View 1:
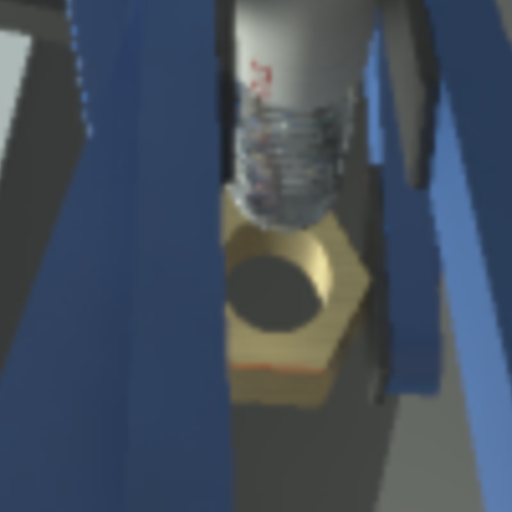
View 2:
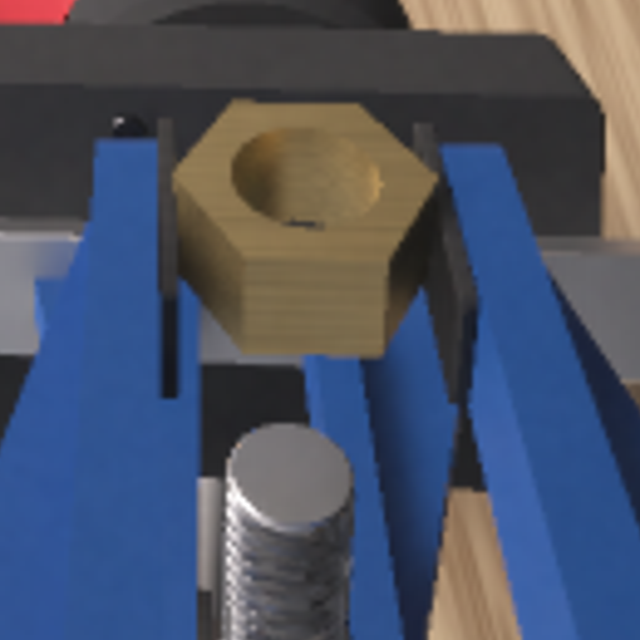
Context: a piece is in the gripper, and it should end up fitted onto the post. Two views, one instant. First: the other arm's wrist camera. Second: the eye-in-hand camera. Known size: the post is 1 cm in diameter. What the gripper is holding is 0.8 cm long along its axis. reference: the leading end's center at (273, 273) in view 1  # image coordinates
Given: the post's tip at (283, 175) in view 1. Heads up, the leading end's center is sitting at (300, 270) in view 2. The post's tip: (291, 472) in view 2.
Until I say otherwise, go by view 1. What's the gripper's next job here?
It's lined up and straight, so push it straight on.
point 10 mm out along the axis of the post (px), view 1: (277, 228)
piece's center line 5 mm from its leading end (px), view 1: (271, 295)
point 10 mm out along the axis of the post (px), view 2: (295, 371)
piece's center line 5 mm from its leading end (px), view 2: (303, 215)
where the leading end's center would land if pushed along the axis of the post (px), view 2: (292, 472)
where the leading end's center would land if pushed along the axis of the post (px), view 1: (283, 174)
